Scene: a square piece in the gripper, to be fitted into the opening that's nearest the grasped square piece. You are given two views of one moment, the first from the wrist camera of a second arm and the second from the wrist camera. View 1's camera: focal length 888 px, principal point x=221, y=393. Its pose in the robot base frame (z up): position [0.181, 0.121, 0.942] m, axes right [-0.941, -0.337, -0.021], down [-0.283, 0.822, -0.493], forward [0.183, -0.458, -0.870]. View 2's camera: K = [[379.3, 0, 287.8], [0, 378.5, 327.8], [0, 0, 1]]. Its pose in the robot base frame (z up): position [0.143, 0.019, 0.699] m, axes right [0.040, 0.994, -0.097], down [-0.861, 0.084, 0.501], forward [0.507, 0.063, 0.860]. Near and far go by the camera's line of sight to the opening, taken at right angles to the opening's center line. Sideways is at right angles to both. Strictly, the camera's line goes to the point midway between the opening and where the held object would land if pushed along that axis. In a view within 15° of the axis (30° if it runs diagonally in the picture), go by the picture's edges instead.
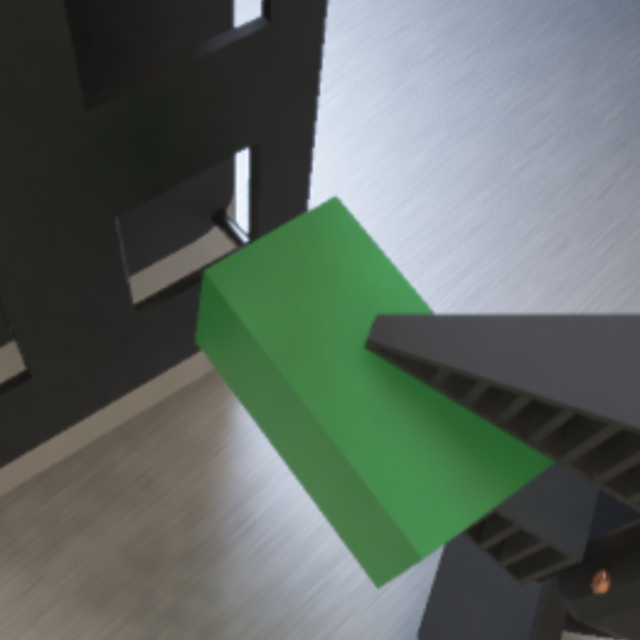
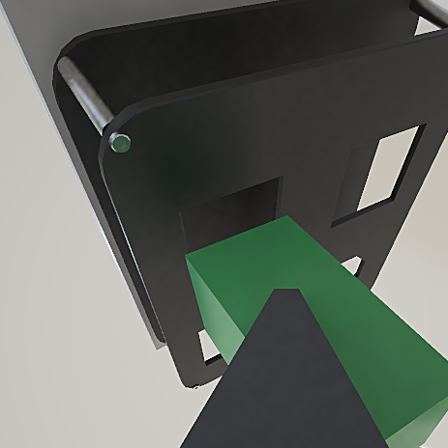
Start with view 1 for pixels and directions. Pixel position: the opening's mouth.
x=193, y=235
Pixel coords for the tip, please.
x=261, y=272
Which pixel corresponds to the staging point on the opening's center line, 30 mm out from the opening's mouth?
x=276, y=330
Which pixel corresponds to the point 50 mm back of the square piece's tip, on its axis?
x=410, y=463
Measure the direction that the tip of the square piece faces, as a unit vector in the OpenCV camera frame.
[-0.57, -0.78, 0.26]
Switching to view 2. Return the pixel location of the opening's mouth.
x=235, y=235
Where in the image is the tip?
x=244, y=276
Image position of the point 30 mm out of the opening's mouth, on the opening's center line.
x=285, y=300
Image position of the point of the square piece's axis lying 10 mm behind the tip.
x=260, y=296
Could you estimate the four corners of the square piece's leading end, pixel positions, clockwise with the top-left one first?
x=184, y=255, x=287, y=215, x=287, y=292, x=205, y=331
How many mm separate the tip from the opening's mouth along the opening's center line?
16 mm
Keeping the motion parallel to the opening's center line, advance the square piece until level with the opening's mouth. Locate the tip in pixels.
x=218, y=241
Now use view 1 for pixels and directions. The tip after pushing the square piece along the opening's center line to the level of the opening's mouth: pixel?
x=217, y=223
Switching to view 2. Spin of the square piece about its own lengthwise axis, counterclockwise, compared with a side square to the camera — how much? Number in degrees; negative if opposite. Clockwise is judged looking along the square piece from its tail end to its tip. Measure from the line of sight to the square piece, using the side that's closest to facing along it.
-24
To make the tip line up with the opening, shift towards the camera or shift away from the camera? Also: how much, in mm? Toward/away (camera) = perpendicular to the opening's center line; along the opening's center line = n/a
Away, 3 mm
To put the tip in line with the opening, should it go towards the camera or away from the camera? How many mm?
Away, 3 mm
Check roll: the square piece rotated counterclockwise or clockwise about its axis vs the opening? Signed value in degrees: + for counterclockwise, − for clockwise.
0
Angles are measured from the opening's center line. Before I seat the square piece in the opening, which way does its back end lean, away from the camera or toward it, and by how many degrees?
Toward the camera, by 10 degrees.
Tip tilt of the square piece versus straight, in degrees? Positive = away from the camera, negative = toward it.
+10°
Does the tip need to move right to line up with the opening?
Yes
